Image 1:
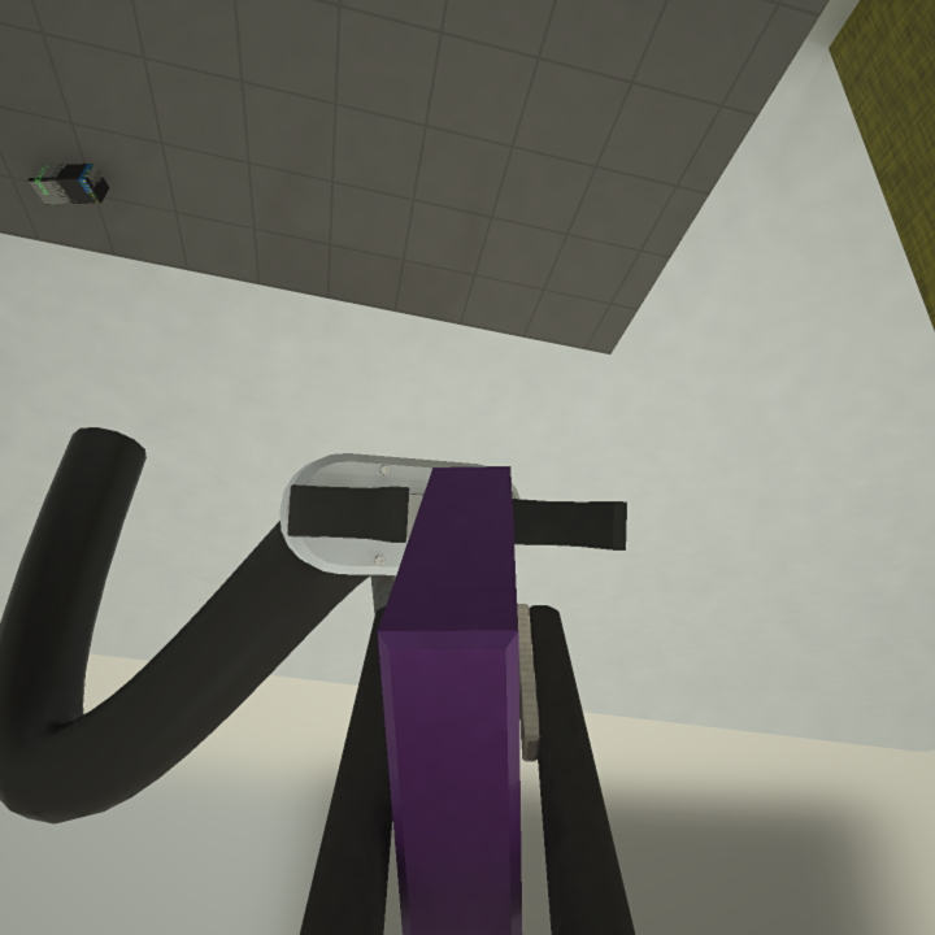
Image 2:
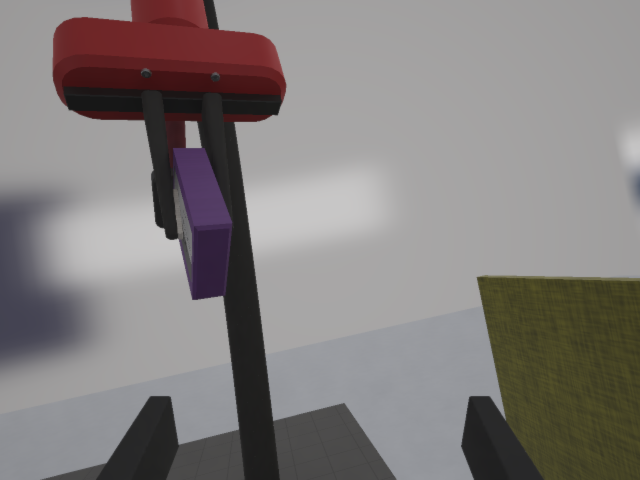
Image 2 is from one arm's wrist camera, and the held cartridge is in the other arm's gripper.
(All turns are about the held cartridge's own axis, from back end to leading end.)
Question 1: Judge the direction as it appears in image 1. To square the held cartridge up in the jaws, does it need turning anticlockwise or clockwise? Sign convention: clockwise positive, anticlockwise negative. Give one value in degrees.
2

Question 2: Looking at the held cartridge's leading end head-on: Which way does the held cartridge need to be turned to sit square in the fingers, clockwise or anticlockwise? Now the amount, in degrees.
2° anticlockwise
